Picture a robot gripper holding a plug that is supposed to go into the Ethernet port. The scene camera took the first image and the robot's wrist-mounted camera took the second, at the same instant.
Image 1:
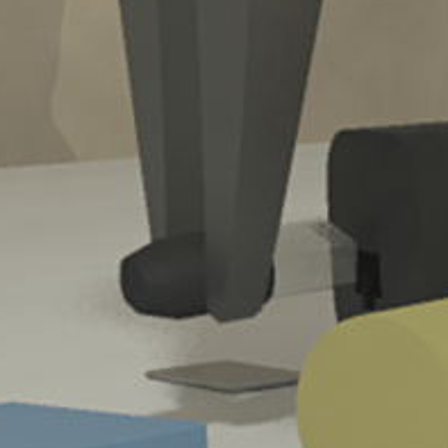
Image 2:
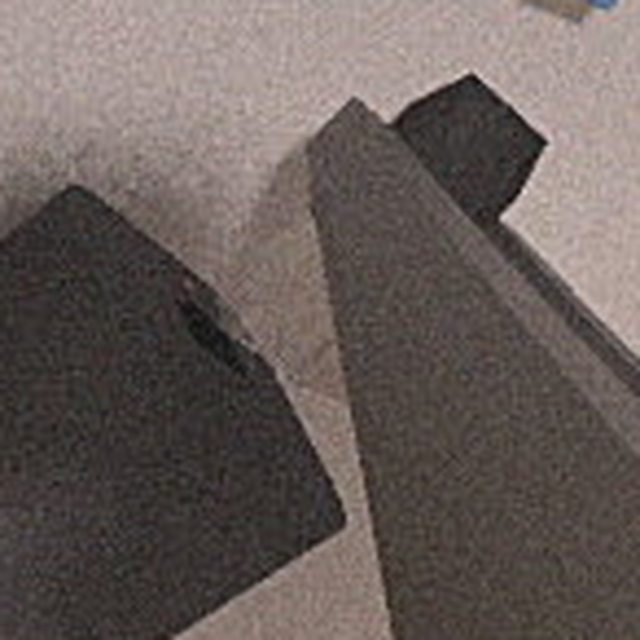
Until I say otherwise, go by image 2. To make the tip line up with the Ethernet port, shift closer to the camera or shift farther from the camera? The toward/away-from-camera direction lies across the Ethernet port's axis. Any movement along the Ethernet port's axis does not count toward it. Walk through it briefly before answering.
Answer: Image 2: tip at (256, 345), Ethernet port at (212, 340)
Image 1: tip at (340, 248), Ethernet port at (367, 273)
Let g be the gap along the axis, d the offset away from image 2's camera, and s the offset downward in image 2
s ≈ 3.3 mm
In image 2 it looks 3.5 mm out along the axis: 0.97 g + 0.24 d = 3.5
In image 1 it looks -4.4 mm across the axis (down is positive): 0.53 d - 0.85 s = -4.4
Solving: g = 4.4 mm, d = -3.0 mm
Answer: farther

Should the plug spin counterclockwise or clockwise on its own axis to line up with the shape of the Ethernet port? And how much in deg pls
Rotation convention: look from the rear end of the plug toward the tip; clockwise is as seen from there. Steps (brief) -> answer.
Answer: Across its tip, its midline runs from (218, 317) to (293, 372)
Matched to the Ethernet port, that would run from (223, 328) to (287, 361)
So it's rolled about 19° clockwise
Answer: 19° counterclockwise

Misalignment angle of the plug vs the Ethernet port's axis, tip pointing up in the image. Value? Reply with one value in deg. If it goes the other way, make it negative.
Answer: -7

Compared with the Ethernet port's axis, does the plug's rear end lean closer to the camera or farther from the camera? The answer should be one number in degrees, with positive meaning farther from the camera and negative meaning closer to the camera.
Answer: -3
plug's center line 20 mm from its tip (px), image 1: (226, 269)
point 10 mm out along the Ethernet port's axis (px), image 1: (308, 279)
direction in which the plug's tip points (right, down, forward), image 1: [0.83, -0.17, 0.54]
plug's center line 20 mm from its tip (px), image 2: (391, 218)
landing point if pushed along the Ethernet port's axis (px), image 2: (225, 367)
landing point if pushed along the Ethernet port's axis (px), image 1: (366, 246)
